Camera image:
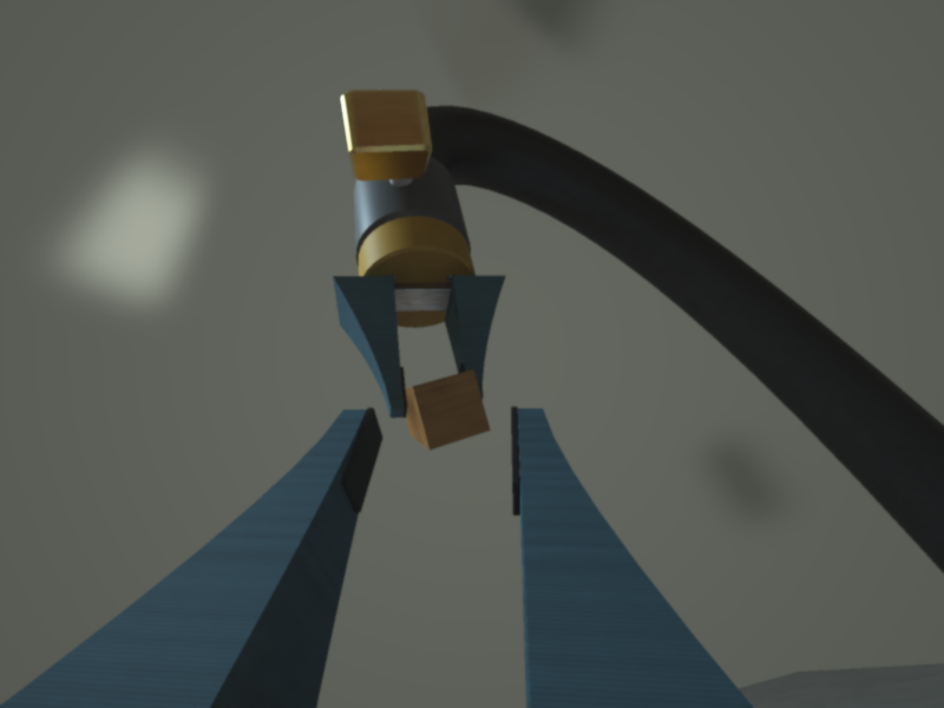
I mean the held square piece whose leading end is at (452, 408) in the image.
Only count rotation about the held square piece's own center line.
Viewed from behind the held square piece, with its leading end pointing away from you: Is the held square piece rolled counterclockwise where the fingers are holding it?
No
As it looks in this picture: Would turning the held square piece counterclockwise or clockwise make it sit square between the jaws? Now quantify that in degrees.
Clockwise, 12 deg
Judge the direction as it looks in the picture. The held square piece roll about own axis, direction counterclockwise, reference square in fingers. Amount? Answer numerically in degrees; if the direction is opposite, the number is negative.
12
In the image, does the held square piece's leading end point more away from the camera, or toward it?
Toward
